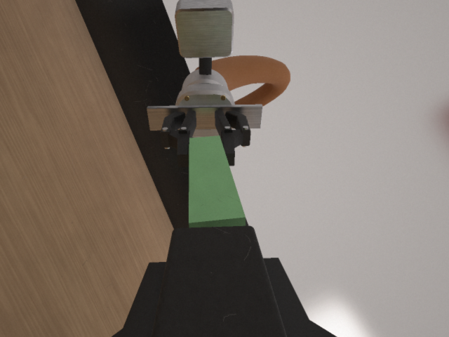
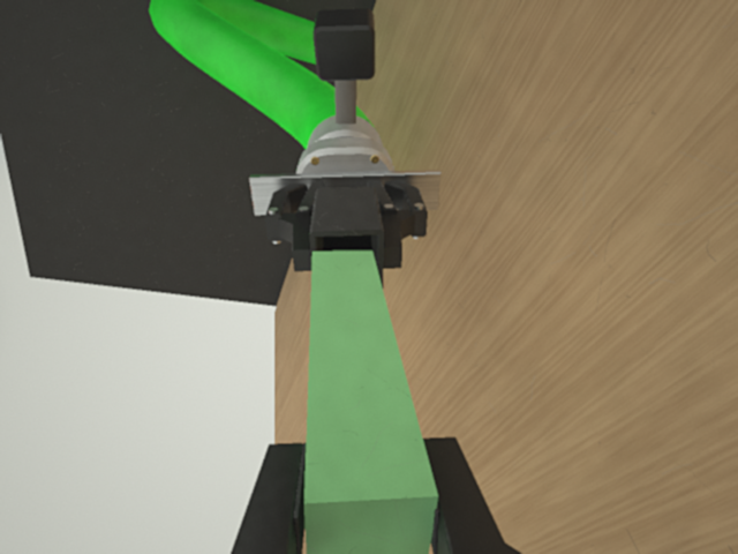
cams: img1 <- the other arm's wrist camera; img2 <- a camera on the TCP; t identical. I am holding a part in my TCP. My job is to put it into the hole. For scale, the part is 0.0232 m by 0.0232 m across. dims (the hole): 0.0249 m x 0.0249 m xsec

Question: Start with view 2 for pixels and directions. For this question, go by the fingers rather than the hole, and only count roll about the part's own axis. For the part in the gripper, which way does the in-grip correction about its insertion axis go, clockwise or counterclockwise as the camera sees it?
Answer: counterclockwise

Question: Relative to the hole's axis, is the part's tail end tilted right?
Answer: yes

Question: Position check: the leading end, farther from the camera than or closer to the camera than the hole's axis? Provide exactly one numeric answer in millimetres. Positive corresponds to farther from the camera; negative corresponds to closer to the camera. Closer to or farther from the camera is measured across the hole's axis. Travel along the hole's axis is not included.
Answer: 0

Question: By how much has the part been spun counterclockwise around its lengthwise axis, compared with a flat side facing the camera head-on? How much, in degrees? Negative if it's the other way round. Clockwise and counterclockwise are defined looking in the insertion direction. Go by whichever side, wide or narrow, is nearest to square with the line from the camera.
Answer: -6

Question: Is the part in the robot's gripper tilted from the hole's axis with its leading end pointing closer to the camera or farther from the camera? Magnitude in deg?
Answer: farther, 5°

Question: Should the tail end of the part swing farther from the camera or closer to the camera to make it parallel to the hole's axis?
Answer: farther

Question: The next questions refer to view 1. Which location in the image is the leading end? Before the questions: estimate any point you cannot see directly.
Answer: (218, 242)

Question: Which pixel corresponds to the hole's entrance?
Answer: (214, 260)

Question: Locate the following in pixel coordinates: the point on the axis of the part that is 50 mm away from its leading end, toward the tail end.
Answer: (210, 185)

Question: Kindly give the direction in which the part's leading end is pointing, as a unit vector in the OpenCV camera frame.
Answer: [0.09, 0.41, -0.91]

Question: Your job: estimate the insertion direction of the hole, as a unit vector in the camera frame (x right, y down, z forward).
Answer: [0.04, 0.34, -0.94]

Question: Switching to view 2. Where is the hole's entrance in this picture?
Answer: (347, 262)

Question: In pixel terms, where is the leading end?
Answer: (342, 277)

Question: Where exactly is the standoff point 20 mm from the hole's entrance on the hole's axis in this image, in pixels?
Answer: (348, 289)

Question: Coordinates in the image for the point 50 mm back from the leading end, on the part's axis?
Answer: (350, 355)

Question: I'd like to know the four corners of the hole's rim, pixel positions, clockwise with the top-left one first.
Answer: (316, 237), (377, 235), (377, 286), (319, 288)

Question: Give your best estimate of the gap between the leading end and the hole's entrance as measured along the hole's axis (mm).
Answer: 11 mm

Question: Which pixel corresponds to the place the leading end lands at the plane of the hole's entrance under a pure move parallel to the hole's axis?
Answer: (342, 263)

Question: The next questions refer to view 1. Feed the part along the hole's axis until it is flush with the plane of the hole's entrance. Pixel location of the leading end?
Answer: (220, 260)

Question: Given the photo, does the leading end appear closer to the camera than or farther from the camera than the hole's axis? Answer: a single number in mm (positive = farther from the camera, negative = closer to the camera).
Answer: 0

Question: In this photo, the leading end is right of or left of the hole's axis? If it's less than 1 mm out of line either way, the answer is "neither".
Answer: right

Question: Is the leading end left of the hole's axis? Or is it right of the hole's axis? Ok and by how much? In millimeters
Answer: right, 2 mm
